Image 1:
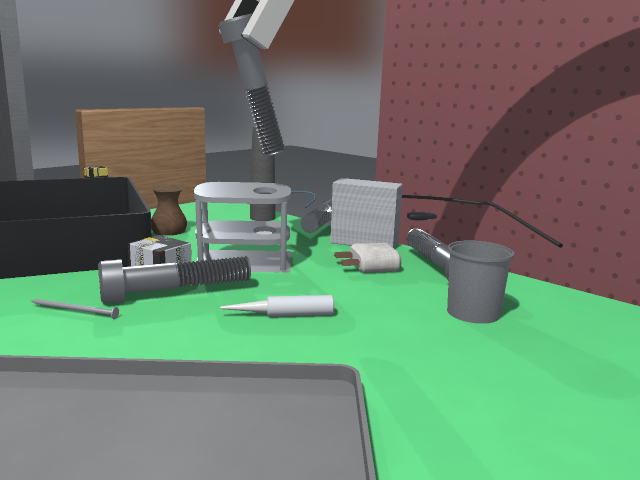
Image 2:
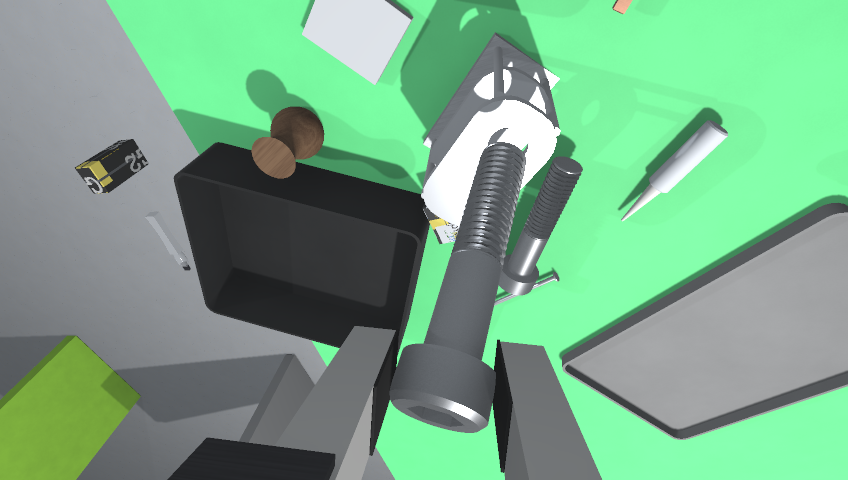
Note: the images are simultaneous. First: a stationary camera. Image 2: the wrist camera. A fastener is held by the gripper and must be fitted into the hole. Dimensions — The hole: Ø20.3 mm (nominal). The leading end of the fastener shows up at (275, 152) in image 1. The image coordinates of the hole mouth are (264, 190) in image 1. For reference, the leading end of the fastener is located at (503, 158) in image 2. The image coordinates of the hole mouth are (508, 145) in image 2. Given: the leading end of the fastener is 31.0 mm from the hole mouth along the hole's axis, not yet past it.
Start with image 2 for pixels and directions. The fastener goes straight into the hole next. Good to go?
No. Swing the fastener's rear end 12° right and 11° closer to the camera, pivoting on its tip. Move the fastener 2.2 mm right and 12.1 mm farther from the camera. Then guide it straight in.
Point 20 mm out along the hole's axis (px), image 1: (265, 167)
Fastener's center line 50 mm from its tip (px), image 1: (258, 94)
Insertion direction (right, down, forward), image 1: [-0.04, 0.93, 0.38]
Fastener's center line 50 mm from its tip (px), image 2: (479, 251)
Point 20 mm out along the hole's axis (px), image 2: (509, 167)
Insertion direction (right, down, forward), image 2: [0.12, -0.67, 0.73]
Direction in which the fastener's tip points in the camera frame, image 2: [0.28, -0.79, 0.54]
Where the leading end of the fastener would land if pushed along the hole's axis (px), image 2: (502, 124)
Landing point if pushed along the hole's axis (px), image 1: (274, 187)
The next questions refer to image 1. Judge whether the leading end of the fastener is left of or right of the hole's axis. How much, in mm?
Right, 8.3 mm
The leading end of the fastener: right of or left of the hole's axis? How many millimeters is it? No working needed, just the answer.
Right, 8.3 mm
